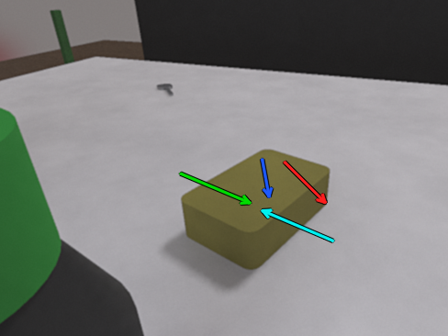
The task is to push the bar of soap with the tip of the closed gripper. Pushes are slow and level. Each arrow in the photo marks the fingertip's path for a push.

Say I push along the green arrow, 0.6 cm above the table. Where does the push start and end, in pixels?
From [180, 173] to [249, 202]

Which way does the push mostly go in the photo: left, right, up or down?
right

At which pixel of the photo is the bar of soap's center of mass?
[260, 199]

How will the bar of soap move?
It slides along with almost no turn.
